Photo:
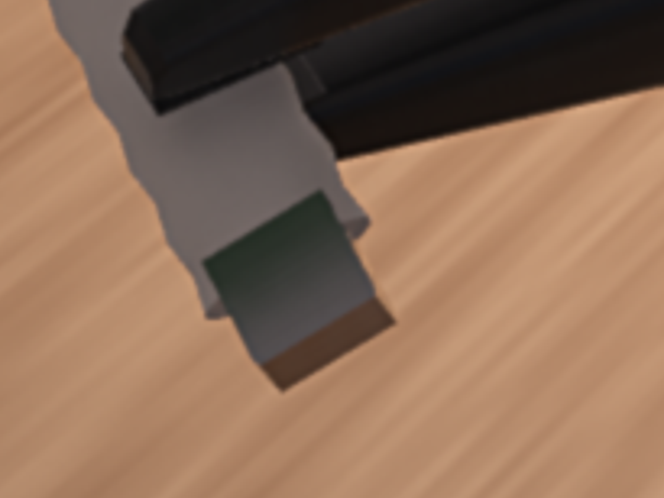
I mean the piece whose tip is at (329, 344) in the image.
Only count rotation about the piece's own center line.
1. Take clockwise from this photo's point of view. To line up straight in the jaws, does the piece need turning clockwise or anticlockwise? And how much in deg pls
19° clockwise
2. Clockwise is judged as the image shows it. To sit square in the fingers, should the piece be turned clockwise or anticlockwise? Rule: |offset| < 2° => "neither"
clockwise
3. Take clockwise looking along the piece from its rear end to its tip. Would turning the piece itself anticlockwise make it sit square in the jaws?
yes
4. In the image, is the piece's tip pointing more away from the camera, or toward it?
toward
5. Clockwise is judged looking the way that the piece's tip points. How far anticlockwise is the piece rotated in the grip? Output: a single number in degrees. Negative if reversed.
-19
